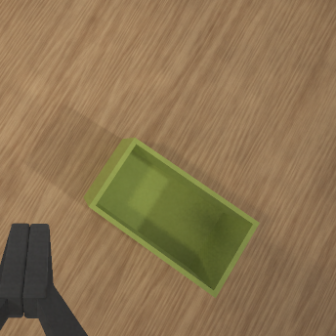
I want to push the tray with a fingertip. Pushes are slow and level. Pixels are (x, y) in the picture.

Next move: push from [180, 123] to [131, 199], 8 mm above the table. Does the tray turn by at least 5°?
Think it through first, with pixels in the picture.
In the picture, it goes mostly down.
The center of mass is at [161, 207]. Projected to the push's height, it's at [157, 205].
The push's line passes left of the center of mass.
Pushing down, left of the center of mass, turns it counterclockwise.
Answer: Yes.
